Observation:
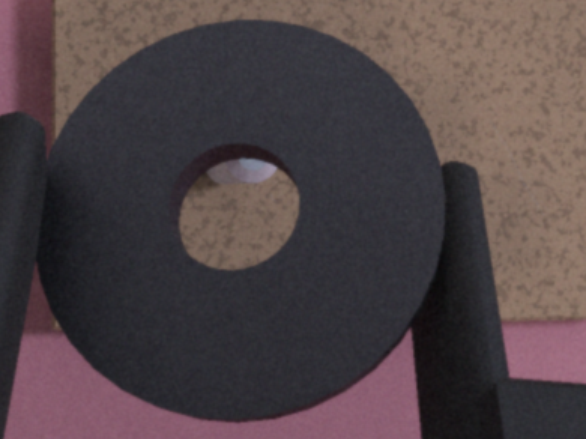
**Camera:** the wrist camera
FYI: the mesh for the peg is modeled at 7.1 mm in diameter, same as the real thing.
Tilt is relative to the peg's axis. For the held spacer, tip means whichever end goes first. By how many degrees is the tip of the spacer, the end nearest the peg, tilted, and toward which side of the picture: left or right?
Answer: 16° to the right

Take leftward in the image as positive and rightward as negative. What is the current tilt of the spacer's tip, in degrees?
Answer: -16°

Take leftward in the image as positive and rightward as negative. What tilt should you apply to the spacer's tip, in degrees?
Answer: 16°

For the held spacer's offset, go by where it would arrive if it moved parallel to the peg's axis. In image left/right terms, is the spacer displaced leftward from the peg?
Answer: Yes

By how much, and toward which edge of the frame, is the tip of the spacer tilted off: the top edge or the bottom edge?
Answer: 19° toward the bottom edge

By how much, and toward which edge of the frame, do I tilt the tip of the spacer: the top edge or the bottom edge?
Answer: 19° toward the top edge

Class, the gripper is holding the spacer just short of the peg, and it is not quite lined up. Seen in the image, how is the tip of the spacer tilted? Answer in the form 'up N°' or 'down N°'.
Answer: down 19°

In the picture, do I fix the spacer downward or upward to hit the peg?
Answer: Fix it upward in the picture.

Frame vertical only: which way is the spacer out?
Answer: Toward the bottom
